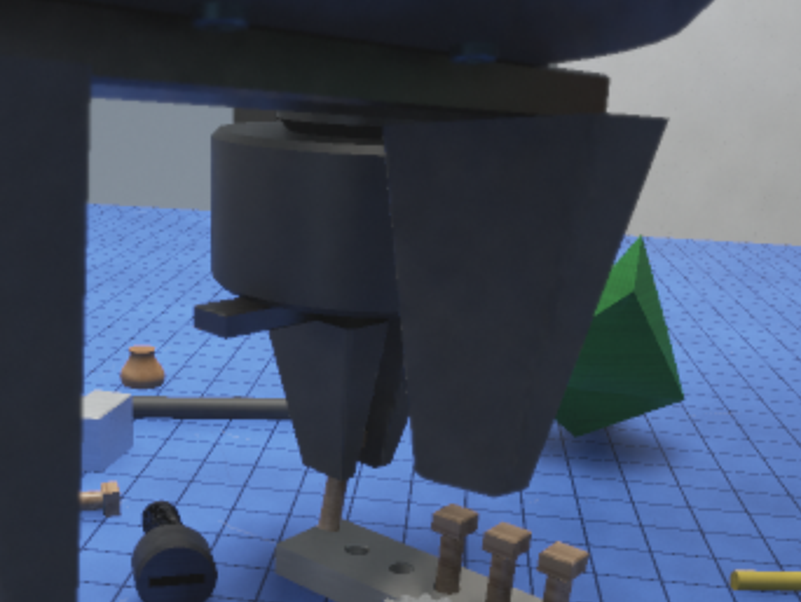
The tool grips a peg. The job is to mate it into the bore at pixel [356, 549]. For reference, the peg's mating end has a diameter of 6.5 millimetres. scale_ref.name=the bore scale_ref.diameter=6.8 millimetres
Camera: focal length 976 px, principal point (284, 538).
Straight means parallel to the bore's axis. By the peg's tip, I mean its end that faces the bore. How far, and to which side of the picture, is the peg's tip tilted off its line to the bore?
7° to the left
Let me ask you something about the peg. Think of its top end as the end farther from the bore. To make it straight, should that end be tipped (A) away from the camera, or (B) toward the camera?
B
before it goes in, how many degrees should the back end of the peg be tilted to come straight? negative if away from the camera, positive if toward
+11°
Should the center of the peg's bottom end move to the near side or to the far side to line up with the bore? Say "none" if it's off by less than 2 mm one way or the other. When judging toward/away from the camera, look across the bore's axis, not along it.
near side
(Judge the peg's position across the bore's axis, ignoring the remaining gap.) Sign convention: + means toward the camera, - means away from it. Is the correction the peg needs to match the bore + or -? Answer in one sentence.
The correction is +.
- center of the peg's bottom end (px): (328, 528)
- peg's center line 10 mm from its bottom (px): (334, 496)
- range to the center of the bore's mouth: 29.0 cm
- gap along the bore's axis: 3.2 mm
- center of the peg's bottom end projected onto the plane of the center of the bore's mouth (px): (327, 537)
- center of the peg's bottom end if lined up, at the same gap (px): (357, 539)
